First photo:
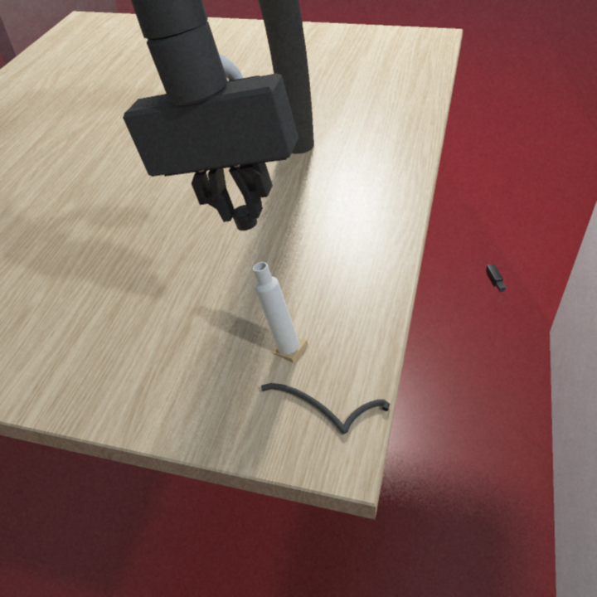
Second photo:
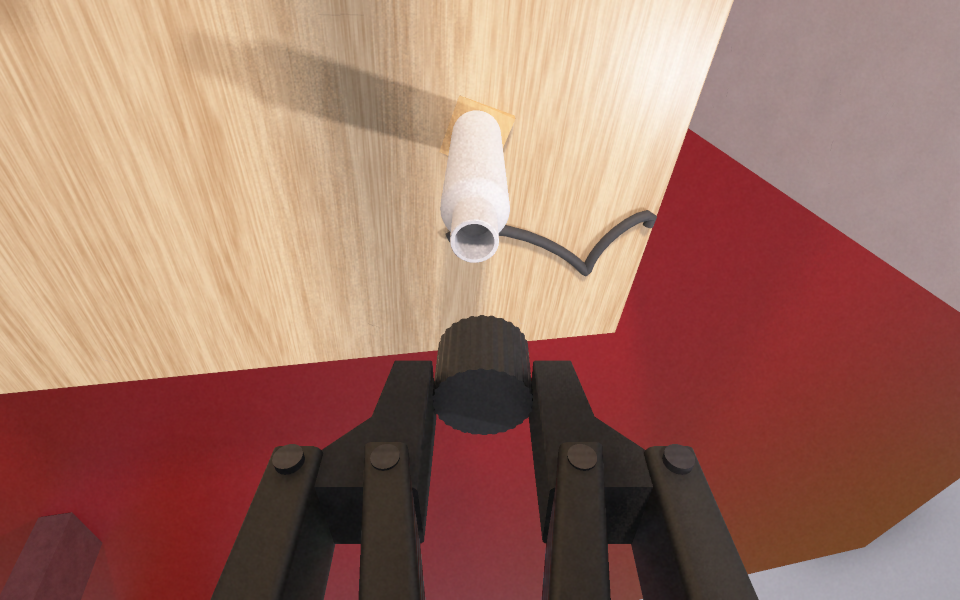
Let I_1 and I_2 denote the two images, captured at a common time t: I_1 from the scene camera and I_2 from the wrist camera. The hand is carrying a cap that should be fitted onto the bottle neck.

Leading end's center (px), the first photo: [247, 224]
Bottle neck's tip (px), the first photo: [259, 266]
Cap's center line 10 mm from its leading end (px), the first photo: [243, 216]
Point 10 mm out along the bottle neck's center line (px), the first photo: [257, 258]
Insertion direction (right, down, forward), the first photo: [0.25, 0.76, 0.60]
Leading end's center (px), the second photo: [483, 349]
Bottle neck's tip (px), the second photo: [474, 242]
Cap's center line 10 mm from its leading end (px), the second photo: [482, 382]
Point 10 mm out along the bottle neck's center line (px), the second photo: [474, 258]
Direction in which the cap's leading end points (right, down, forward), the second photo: [0.01, -0.61, 0.79]
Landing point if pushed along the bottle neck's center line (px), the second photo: [482, 242]
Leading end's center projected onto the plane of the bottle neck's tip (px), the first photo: [262, 266]

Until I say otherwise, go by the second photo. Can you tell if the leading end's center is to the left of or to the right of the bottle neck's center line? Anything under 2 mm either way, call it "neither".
Right

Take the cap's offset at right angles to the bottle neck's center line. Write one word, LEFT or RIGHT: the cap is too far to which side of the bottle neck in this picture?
RIGHT

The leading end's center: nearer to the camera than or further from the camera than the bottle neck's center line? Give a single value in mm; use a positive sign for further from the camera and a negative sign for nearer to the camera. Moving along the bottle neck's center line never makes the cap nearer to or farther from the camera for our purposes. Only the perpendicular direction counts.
0.1

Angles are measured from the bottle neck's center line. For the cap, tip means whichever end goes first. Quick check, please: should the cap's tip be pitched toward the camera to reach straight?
No

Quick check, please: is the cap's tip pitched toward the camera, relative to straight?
Yes
